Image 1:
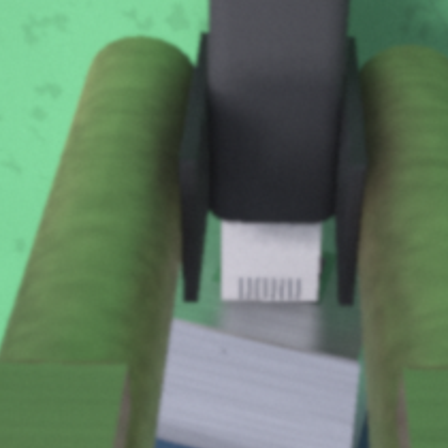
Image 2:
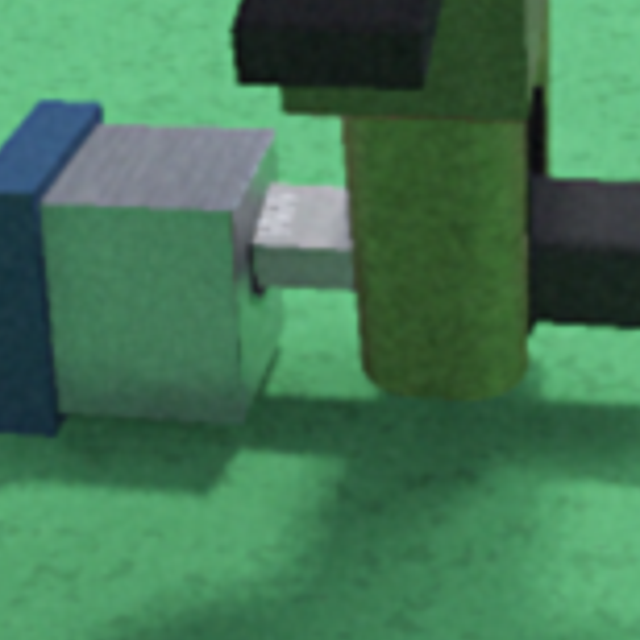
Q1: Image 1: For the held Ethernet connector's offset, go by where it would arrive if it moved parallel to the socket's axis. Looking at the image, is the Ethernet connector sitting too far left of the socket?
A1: Yes

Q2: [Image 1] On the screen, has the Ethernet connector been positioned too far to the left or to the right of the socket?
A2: It has been positioned too far to the left.

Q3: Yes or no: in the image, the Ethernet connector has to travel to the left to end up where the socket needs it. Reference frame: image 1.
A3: No

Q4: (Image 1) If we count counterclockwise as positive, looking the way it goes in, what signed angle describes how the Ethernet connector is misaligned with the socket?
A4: 15°

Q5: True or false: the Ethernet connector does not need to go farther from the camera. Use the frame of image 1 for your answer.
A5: False

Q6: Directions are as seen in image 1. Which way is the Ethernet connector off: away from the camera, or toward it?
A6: toward
